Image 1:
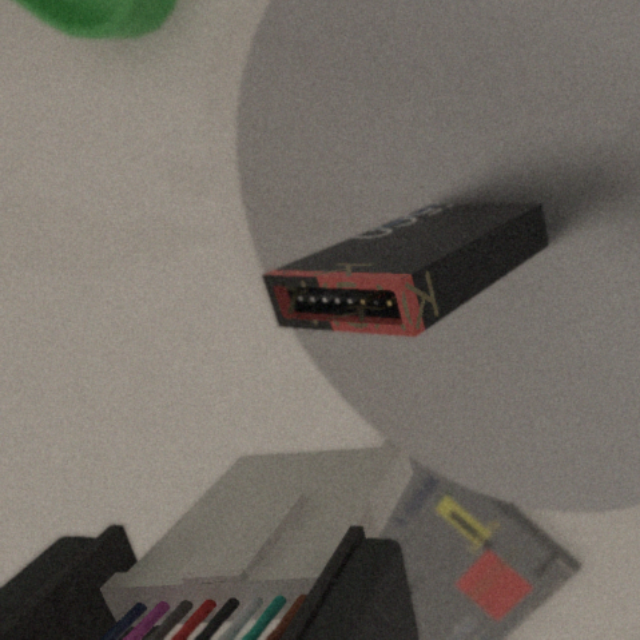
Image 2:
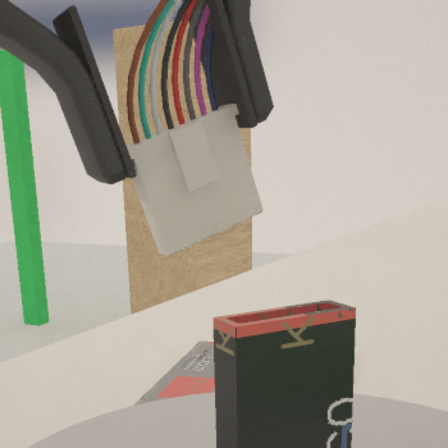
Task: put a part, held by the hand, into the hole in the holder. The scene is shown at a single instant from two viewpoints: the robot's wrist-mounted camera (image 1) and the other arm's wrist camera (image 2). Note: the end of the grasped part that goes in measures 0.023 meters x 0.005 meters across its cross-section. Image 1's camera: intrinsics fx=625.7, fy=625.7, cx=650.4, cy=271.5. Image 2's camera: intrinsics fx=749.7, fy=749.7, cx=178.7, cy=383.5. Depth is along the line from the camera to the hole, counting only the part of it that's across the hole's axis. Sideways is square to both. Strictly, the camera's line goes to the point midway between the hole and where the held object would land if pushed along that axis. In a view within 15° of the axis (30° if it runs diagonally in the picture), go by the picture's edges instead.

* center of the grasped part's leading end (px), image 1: [327, 464]
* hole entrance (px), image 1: [336, 304]
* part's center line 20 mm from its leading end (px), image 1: [233, 587]
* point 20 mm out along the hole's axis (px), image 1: [210, 370]
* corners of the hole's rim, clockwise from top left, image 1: [272, 285], [394, 290], [403, 325], [283, 318]
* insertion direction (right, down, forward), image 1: [0.32, -0.36, 0.88]
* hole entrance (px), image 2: [285, 312]
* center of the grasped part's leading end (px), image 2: [212, 232]
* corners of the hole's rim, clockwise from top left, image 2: [224, 317], [327, 302], [343, 307], [239, 323]
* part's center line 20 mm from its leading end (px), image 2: [180, 136]
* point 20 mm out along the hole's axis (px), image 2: [285, 207]
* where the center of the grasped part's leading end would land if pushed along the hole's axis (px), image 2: [213, 301]
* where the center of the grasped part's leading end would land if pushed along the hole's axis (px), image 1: [399, 406]

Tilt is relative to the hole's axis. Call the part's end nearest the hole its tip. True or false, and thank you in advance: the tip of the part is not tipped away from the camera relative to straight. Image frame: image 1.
False

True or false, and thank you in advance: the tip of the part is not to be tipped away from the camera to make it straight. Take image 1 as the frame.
True

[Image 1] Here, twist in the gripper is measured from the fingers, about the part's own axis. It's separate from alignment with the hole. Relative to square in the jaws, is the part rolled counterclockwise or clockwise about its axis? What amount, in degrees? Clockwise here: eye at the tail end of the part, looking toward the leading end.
counterclockwise, 4.5°

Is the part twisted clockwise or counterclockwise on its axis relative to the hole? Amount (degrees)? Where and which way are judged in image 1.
clockwise, 1.1°

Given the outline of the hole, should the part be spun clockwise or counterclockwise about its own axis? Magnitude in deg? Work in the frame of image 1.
counterclockwise, 1.1°

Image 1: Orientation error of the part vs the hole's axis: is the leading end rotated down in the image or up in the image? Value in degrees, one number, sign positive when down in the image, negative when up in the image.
-9.8

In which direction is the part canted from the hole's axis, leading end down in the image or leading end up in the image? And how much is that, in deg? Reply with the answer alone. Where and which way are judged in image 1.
up, 9.8°

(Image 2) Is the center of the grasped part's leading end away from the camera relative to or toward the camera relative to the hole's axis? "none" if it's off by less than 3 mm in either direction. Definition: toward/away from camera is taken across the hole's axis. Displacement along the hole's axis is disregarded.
away
